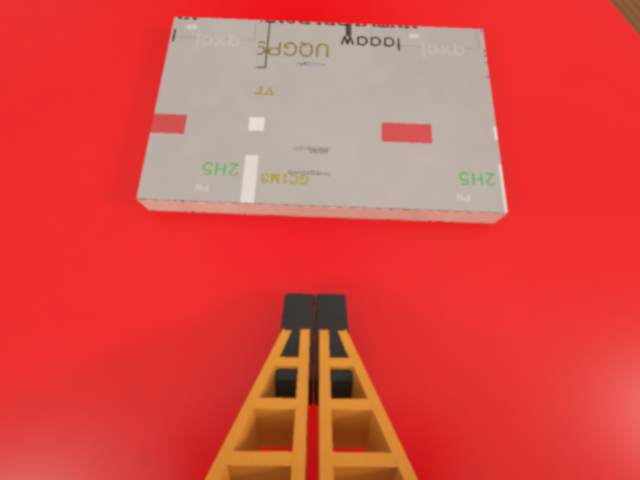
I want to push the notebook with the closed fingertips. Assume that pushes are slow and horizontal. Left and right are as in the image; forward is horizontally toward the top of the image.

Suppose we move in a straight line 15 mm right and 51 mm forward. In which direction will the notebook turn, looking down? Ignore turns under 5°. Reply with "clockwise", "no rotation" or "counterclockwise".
counterclockwise

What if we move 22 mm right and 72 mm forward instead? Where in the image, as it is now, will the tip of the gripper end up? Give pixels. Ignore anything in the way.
(371, 121)

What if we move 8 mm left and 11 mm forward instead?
(292, 274)
